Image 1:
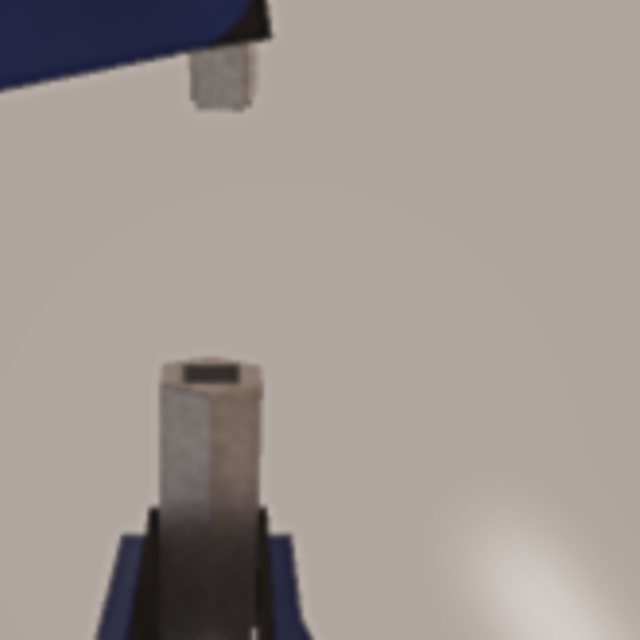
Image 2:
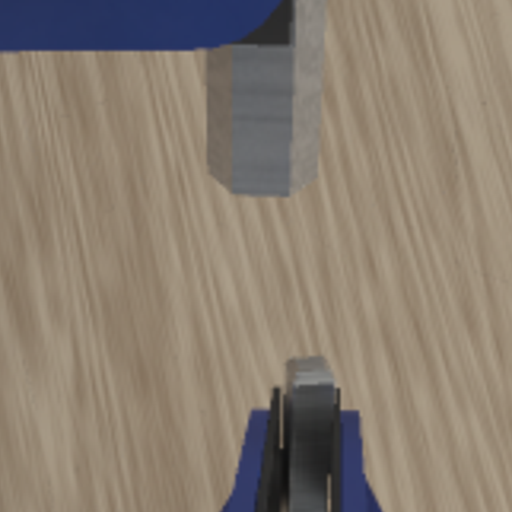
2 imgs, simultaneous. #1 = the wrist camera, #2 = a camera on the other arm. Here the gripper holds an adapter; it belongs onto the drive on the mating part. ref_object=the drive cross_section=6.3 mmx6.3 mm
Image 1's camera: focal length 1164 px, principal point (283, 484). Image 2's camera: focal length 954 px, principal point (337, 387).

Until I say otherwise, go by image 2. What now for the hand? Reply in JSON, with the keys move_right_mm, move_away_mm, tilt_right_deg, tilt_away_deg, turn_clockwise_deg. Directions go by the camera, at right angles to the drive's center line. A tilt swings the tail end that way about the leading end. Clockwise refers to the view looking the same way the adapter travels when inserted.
{"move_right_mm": 7.0, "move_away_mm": 1.4, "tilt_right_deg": 0, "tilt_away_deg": 1, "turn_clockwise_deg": -11}
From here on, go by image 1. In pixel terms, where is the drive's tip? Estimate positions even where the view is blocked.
(223, 108)
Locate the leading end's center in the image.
(211, 374)
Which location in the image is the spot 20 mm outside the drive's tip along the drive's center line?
(224, 287)
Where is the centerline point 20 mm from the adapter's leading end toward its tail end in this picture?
(209, 529)
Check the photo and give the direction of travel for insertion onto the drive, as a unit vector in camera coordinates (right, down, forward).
[0.02, -0.91, -0.42]
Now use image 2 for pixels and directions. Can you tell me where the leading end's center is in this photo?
(262, 177)
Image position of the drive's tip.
(310, 364)
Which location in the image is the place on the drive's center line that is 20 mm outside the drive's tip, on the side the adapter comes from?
(316, 235)
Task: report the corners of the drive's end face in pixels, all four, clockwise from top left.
(289, 355), (324, 352), (332, 372), (296, 375)
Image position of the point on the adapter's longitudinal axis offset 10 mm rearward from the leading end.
(264, 97)
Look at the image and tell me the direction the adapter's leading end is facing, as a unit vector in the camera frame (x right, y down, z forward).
[-0.06, 0.81, 0.58]
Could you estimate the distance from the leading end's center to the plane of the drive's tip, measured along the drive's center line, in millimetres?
28.2
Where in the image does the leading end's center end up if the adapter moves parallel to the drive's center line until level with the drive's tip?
(260, 368)
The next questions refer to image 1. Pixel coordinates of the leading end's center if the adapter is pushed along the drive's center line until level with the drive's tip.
(209, 117)
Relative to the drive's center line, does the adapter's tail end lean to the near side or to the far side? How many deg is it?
0°
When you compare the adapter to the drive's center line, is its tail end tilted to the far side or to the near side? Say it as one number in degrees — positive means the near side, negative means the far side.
0
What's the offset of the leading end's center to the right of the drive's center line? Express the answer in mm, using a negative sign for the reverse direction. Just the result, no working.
-1.5
